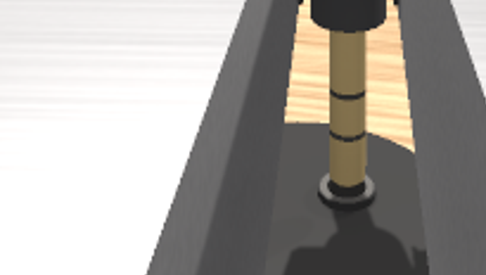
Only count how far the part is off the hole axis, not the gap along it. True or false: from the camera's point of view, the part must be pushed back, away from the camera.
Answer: True
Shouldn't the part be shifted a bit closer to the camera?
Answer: No
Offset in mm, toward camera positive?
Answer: 2.4 mm
